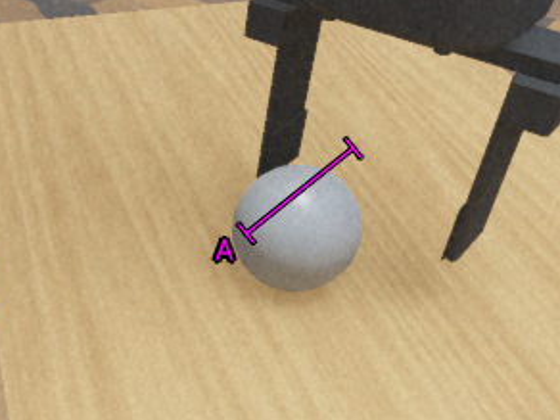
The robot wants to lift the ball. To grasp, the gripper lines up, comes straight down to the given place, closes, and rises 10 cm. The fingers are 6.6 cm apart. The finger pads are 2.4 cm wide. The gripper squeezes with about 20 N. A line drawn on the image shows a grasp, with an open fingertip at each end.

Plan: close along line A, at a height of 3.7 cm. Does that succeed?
No.
